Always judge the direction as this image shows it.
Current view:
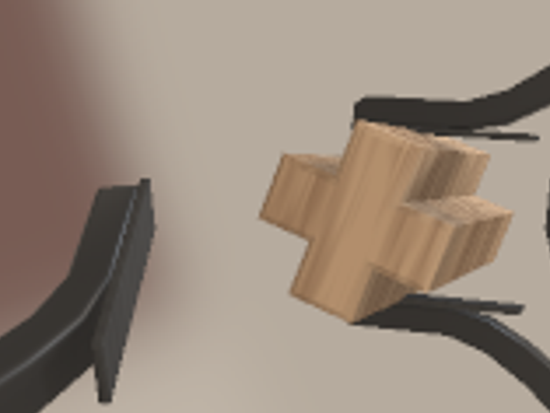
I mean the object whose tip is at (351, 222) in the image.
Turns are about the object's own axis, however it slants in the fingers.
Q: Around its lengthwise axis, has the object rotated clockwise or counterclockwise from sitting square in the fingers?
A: Clockwise
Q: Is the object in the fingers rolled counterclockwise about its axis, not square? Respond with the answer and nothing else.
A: No
